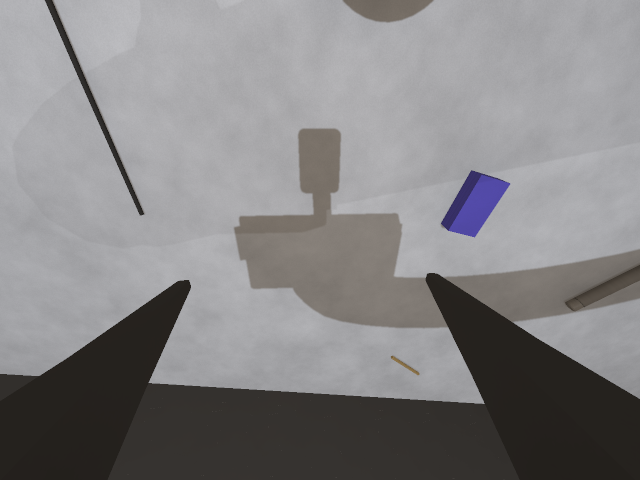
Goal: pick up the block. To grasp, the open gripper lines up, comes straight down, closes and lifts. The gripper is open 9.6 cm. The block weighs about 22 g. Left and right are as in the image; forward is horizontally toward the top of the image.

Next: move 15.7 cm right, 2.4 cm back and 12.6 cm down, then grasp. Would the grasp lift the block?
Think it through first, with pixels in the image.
Open fingertips: (428, 208) and (529, 207)
Their height above the table: 0.8 cm
Way in: clear.
The fingers overlap it by 0.7 cm from their tips.
Width at the pads: 3.0 cm
Once gripped, the pads press on it about 10° from head-on.
Weight: about 22 g
Center of mass: (473, 205), 0.3 cm horizontally from the middle of where it's gripped
The pads can hold that.
Answer: Yes.

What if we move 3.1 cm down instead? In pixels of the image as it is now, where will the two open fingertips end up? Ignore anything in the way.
(214, 243) and (401, 239)

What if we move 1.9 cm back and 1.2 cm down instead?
(210, 298) and (407, 292)
